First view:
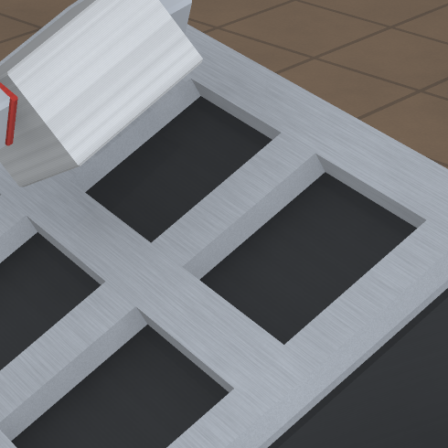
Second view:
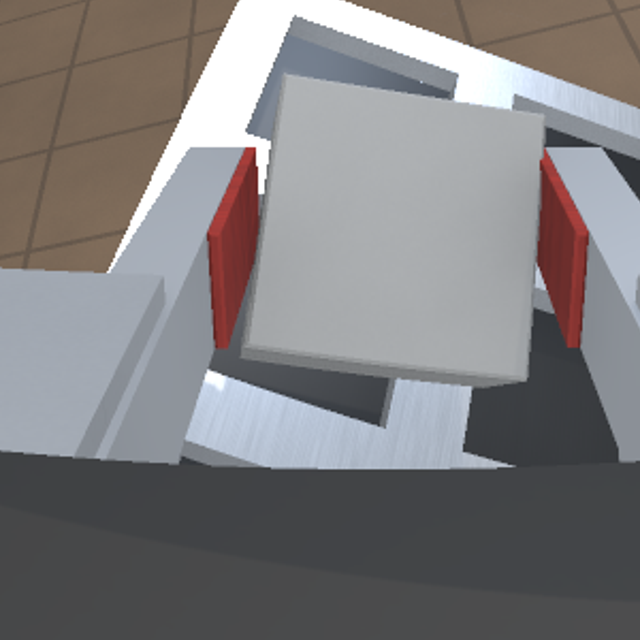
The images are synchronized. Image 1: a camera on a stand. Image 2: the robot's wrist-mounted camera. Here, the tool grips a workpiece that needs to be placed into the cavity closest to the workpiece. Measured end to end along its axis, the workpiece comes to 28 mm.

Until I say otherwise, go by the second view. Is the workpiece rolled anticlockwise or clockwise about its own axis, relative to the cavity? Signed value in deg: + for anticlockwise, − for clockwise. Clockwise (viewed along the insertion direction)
10.9
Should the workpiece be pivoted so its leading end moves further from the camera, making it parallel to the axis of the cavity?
No
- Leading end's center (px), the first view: (110, 126)
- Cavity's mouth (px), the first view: (171, 156)
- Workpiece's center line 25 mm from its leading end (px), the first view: (50, 48)
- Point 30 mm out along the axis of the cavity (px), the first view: (122, 74)
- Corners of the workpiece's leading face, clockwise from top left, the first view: (23, 187), (136, 91), (201, 62), (80, 166)
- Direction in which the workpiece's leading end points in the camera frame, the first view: [0.60, 0.78, 0.18]
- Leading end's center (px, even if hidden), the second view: (376, 255)
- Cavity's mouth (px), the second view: (299, 298)
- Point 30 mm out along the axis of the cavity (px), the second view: (338, 204)
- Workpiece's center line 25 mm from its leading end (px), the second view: (400, 230)
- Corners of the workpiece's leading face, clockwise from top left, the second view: (275, 127), (498, 160), (478, 384), (243, 355)
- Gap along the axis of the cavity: 20 mm
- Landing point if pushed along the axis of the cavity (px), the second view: (346, 314)
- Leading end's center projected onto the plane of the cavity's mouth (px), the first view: (143, 180)
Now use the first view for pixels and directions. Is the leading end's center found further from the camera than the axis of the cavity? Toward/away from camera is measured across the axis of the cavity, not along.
No
